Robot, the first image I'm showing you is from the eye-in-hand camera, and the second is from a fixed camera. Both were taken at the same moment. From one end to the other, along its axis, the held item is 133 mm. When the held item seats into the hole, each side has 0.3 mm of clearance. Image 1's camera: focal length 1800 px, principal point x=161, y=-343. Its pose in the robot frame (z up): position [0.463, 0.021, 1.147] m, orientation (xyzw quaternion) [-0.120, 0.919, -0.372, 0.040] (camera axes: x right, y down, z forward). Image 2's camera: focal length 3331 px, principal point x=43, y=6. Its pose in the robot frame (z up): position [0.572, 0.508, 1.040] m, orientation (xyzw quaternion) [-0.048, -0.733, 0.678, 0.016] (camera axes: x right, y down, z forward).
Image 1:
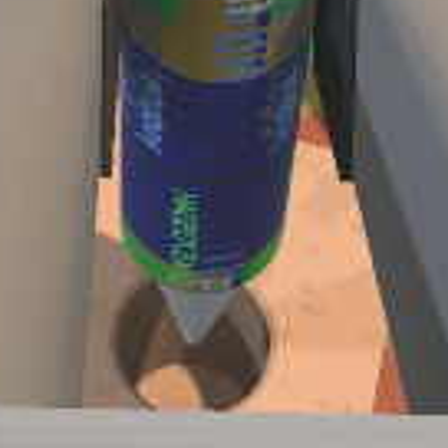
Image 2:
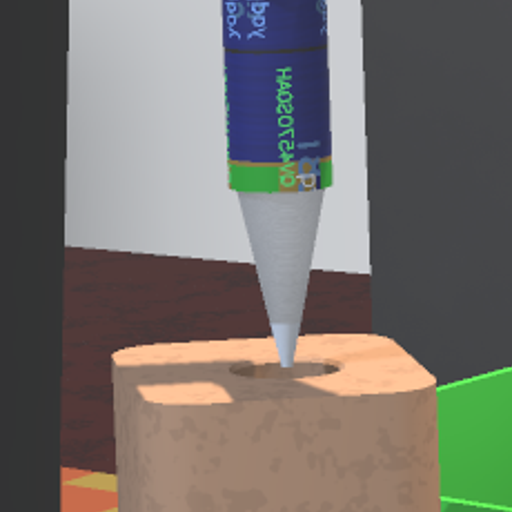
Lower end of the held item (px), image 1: x=193, y=337
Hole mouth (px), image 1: x=193, y=337
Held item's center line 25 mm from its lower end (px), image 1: x=200, y=245
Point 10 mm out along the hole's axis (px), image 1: x=196, y=302
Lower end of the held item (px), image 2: x=287, y=366
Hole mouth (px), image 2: x=287, y=367
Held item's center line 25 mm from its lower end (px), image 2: x=282, y=227
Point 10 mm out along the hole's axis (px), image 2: x=285, y=312
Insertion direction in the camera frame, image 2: [0.04, 1.00, 0.08]
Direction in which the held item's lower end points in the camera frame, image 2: [0.04, 1.00, 0.08]
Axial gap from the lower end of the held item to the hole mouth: 0.2 mm
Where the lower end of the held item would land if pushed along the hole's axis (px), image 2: x=287, y=367
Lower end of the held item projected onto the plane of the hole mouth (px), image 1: x=193, y=337
